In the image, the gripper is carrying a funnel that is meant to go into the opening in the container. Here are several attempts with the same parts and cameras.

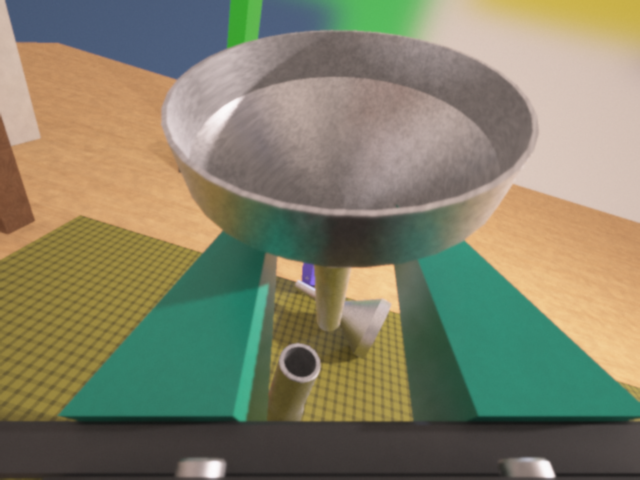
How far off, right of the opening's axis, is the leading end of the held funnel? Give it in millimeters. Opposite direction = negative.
4.8

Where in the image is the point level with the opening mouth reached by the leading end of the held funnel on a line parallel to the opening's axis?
(310, 362)

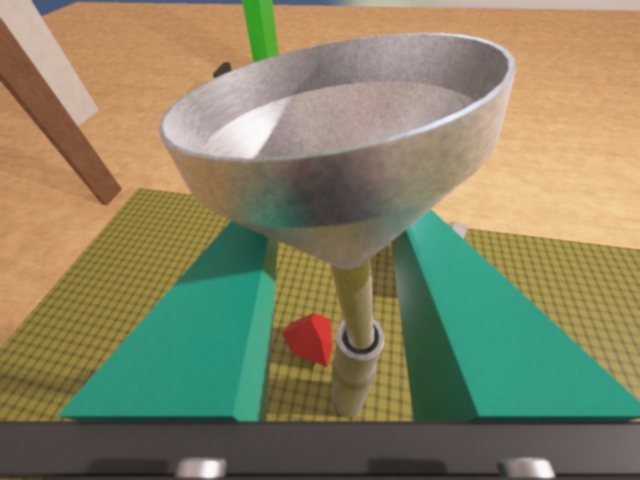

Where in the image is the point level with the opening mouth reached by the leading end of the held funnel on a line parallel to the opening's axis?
(359, 343)

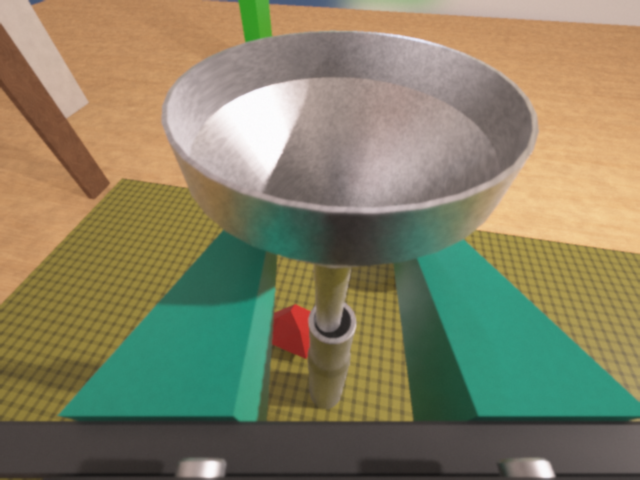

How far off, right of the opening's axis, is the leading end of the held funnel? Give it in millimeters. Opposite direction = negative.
-1.6

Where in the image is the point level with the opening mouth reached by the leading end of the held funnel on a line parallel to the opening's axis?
(328, 320)

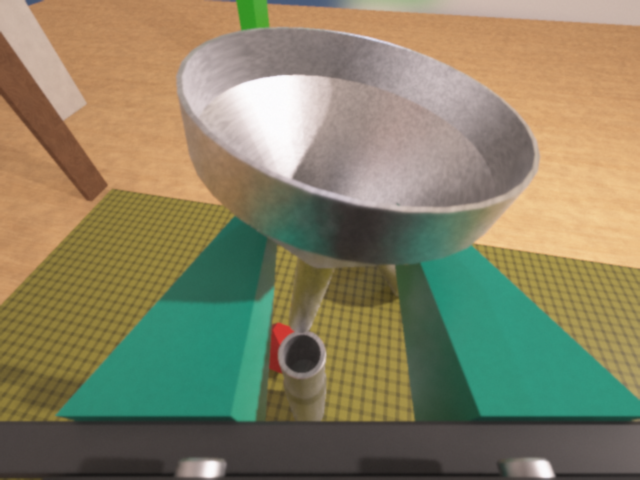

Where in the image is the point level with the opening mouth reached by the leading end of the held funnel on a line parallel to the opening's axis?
(301, 330)

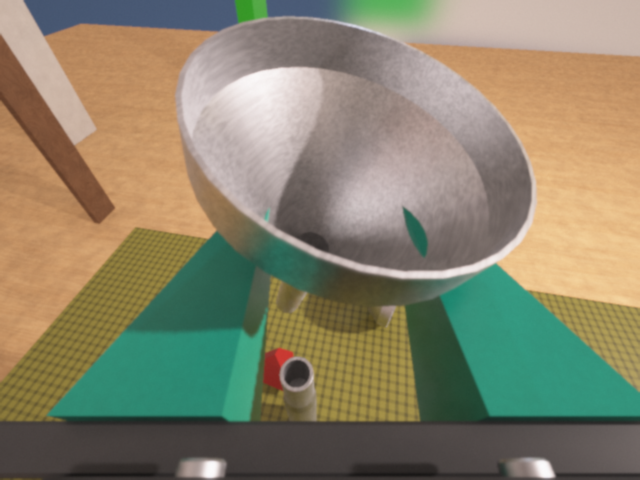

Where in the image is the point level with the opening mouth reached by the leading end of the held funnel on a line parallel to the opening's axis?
(295, 362)

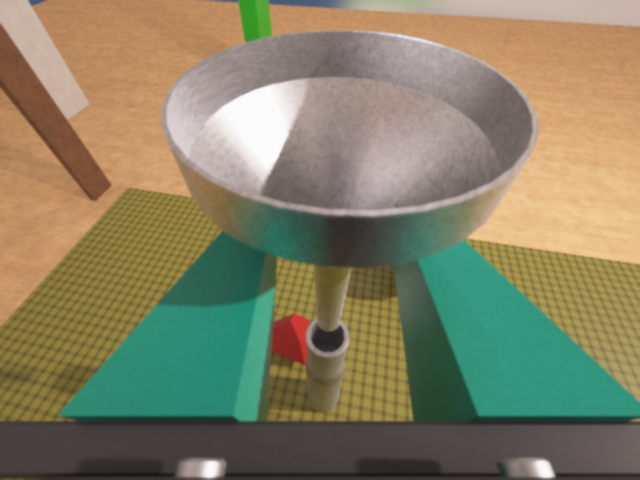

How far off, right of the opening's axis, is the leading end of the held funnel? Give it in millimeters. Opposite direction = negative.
0.0

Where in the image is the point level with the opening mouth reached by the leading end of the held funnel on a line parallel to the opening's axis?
(327, 335)

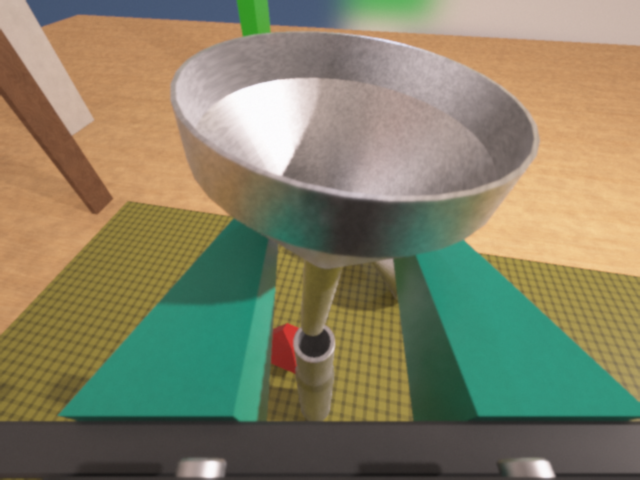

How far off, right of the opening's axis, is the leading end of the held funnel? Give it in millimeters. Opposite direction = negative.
-0.6

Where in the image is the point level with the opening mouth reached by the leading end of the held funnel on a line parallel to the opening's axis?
(312, 347)
